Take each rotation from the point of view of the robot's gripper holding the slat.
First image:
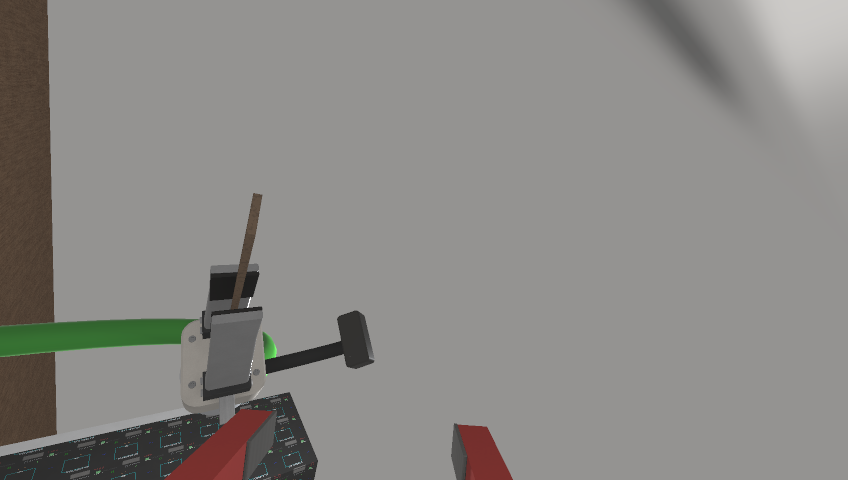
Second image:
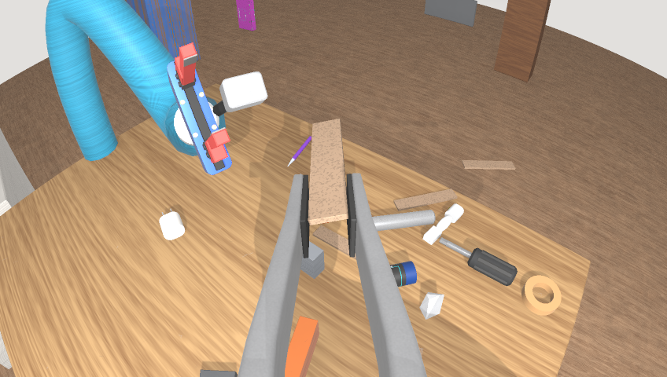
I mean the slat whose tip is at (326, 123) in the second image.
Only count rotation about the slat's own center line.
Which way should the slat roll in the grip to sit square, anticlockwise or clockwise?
clockwise
